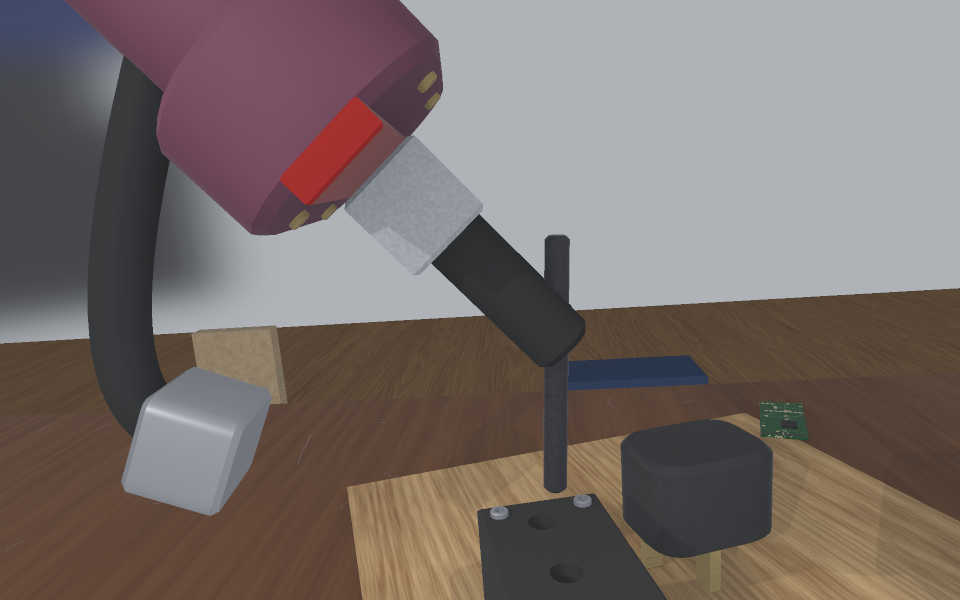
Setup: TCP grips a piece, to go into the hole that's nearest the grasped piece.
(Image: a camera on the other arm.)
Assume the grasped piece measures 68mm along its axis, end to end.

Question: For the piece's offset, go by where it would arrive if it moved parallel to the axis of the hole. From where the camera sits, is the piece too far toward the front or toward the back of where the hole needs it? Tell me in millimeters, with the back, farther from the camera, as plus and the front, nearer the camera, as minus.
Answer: +4.7 mm

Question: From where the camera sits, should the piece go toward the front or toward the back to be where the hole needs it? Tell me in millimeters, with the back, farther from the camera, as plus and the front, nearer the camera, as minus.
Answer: -4.7 mm

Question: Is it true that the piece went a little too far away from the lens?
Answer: Yes

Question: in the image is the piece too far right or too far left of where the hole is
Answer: too far right

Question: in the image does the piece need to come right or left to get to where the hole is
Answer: left

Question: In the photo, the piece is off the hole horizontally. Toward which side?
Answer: The right side

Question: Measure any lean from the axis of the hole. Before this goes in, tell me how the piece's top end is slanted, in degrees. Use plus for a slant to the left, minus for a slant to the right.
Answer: -3°

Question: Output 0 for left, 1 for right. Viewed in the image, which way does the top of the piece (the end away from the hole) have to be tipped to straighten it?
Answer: 0

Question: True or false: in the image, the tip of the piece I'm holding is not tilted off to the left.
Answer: False
